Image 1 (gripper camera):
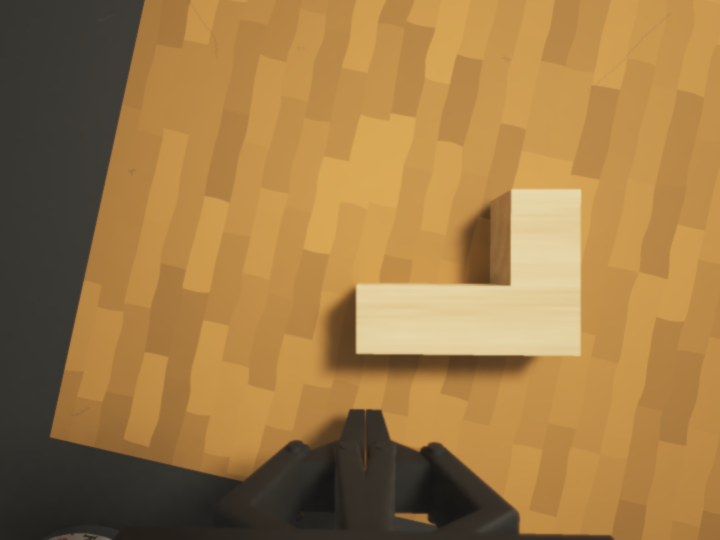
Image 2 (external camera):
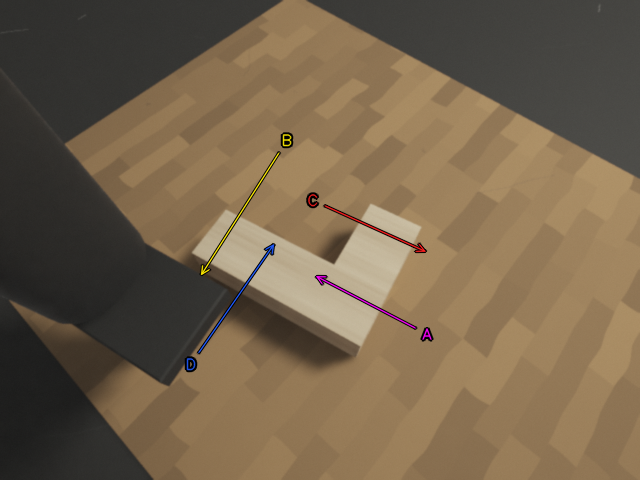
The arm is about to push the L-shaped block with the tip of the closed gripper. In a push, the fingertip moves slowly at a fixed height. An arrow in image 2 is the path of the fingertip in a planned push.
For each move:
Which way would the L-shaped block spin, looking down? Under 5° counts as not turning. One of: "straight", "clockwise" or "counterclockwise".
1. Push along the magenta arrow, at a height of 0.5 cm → straight
